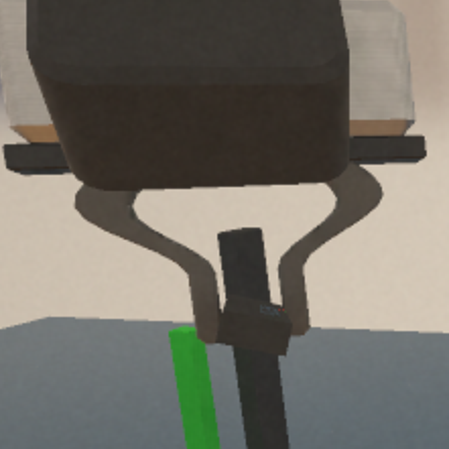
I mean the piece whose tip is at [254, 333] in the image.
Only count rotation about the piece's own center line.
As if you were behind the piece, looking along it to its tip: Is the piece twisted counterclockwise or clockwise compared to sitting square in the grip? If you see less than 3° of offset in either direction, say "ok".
Counterclockwise
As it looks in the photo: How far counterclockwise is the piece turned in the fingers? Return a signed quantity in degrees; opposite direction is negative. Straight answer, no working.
-18
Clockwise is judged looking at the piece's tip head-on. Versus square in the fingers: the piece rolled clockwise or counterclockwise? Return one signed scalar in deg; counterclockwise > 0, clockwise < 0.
-18
